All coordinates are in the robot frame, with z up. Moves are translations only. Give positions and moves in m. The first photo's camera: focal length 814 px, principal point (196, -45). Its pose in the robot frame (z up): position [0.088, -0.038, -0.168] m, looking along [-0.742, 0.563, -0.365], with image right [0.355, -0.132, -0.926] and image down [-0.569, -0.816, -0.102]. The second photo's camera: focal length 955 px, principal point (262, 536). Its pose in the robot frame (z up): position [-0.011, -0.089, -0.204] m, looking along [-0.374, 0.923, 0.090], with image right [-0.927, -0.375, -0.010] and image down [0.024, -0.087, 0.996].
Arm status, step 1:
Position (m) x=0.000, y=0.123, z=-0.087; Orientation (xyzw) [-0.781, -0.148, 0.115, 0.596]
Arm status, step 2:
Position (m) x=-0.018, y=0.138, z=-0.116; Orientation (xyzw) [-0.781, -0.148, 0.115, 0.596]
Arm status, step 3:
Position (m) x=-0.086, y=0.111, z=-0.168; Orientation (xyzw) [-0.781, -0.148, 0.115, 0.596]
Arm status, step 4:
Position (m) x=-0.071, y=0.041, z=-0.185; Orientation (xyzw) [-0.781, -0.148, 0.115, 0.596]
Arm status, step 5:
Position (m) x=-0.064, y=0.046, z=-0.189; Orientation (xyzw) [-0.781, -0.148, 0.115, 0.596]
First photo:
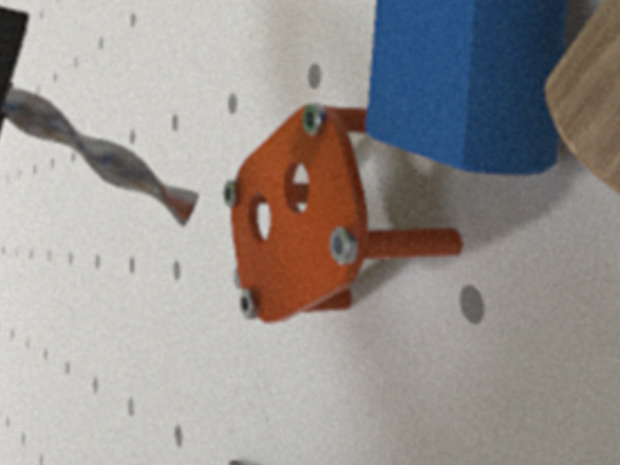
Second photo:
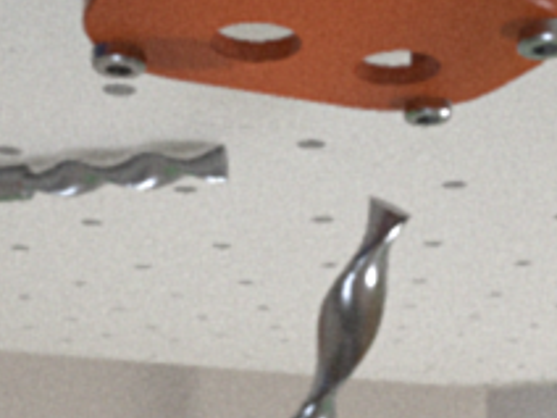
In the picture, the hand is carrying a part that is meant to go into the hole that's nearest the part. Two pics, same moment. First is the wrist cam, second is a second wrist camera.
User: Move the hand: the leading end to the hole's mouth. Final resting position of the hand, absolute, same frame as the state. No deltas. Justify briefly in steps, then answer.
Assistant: Now at x=-0.064, y=0.046, z=-0.189
Move by x=0.000, y=-0.002, z=-0.015
x: -0.064 + 0.000 = -0.064
y: 0.046 - 0.002 = 0.044
z: -0.189 - 0.015 = -0.204
So: x=-0.064, y=0.044, z=-0.204
